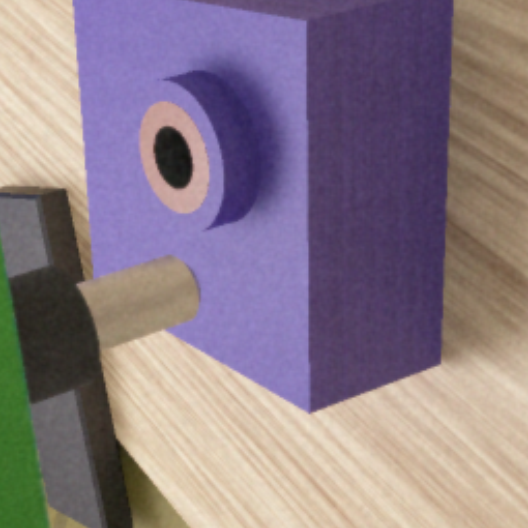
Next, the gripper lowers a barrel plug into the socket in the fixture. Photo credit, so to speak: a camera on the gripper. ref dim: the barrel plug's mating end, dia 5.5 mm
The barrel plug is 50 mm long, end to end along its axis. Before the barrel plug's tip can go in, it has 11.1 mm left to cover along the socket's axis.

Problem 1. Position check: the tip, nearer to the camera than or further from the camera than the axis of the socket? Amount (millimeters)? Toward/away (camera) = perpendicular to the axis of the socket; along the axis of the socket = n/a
13.3 mm nearer
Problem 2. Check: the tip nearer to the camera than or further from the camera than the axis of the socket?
nearer
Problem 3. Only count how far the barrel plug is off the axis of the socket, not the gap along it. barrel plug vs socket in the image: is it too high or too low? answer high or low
low
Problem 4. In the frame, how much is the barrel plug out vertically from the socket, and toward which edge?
10.8 mm, toward the bottom edge
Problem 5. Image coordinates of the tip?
(186, 285)
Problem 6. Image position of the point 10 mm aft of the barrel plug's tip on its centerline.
(77, 321)
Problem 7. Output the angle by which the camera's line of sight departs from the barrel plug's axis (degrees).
59
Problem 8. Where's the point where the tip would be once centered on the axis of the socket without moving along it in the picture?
(71, 186)
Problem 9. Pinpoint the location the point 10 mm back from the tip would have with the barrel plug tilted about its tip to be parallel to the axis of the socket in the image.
(78, 319)
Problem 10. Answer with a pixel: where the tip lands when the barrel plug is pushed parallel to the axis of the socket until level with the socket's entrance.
(297, 249)
